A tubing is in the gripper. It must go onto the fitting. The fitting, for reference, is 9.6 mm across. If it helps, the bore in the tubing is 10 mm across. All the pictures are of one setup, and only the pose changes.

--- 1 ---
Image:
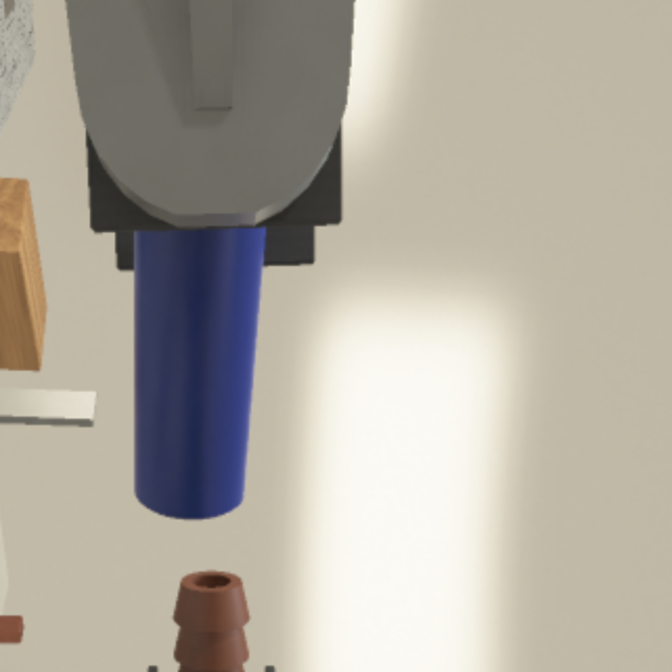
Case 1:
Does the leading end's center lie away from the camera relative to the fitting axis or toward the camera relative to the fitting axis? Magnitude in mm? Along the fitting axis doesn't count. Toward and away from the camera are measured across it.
4.2 mm away
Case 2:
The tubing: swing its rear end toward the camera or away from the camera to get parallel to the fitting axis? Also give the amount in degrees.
15 degrees away
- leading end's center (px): (189, 493)

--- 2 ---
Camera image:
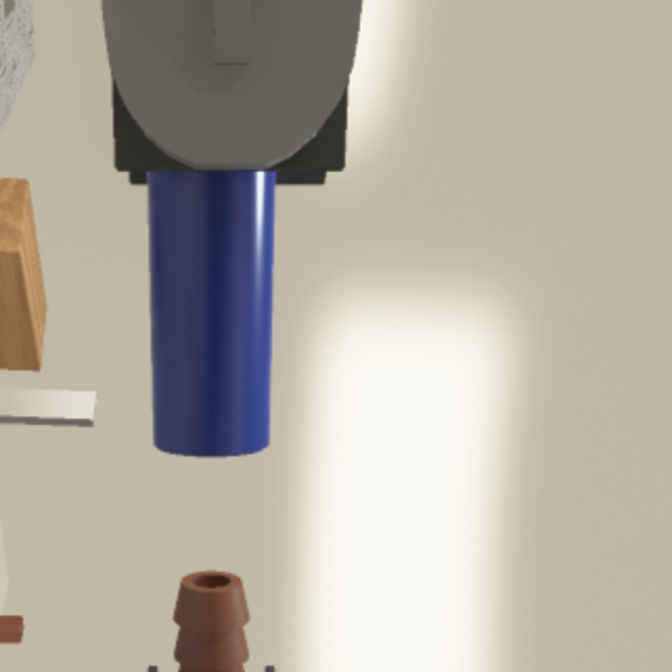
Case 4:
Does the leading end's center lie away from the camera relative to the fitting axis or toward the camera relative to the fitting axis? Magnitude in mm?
0.0 mm
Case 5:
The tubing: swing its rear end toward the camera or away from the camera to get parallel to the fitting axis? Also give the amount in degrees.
0 degrees
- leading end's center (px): (211, 445)

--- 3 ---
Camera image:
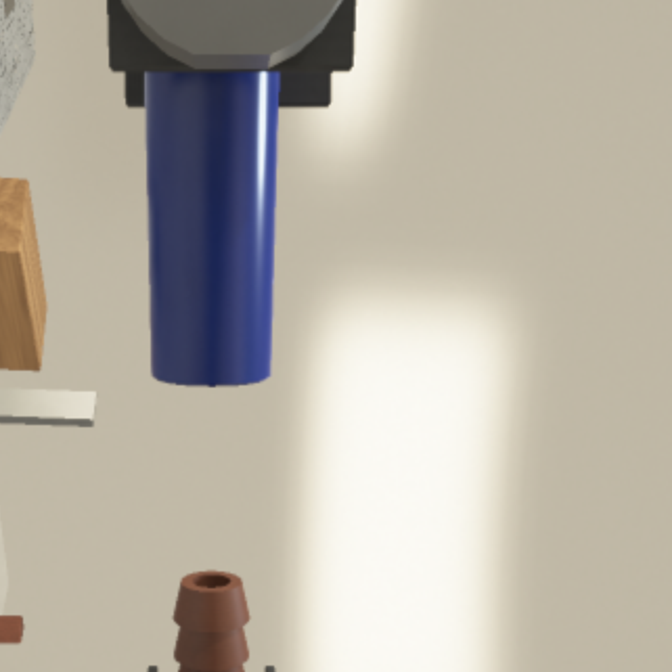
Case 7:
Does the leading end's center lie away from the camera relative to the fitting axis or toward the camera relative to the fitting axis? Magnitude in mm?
0.0 mm
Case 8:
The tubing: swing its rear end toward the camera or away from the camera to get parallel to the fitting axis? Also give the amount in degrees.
3 degrees away
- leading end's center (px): (211, 376)

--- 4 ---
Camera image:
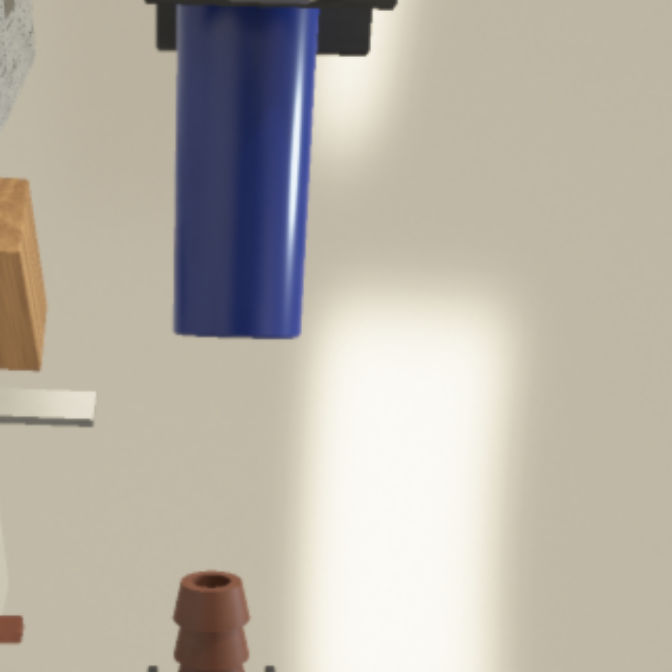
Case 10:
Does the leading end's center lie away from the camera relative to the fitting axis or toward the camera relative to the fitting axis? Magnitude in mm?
4.8 mm toward
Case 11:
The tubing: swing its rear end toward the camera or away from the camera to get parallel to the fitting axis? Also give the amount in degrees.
2 degrees toward
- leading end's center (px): (236, 336)

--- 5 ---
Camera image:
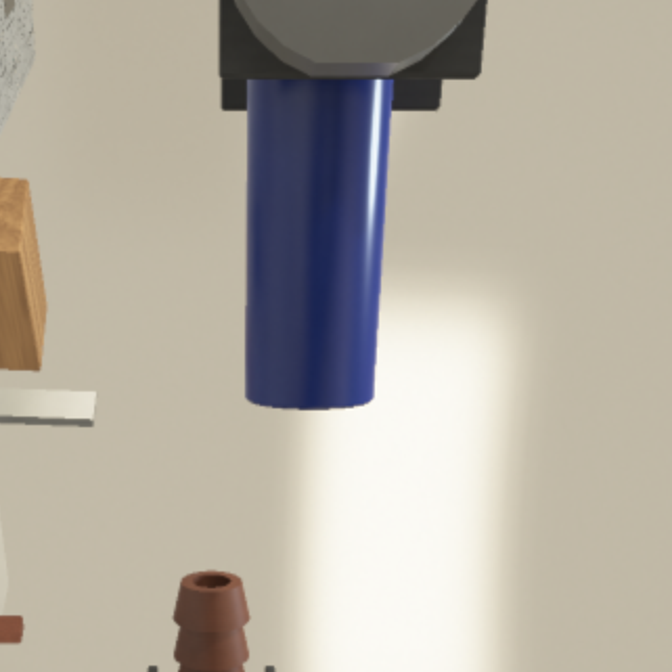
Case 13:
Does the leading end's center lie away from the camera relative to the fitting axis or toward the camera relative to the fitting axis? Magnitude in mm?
6.8 mm toward
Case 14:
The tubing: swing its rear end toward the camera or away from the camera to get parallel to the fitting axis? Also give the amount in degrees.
1 degree away
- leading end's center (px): (308, 399)
